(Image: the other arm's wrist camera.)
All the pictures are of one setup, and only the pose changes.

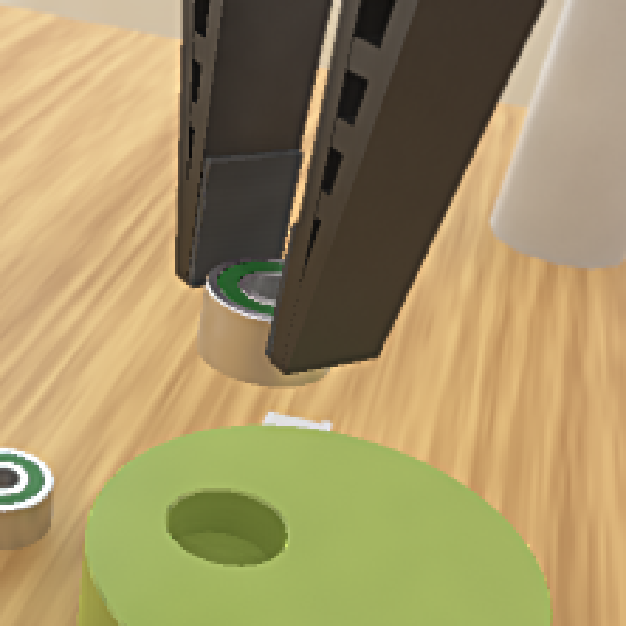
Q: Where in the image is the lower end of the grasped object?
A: [264, 351]
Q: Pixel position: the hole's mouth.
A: [227, 525]

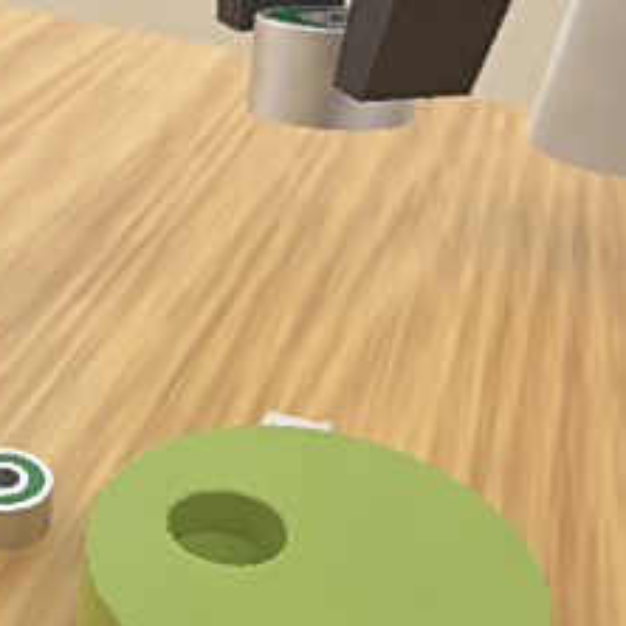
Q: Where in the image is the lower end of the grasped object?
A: [328, 111]
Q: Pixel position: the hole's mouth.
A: [227, 525]

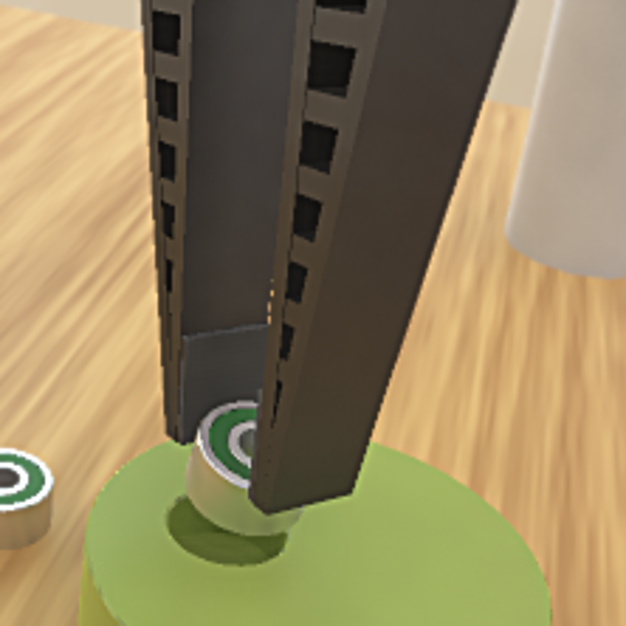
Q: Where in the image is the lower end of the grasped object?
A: [244, 489]
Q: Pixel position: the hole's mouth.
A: [227, 525]
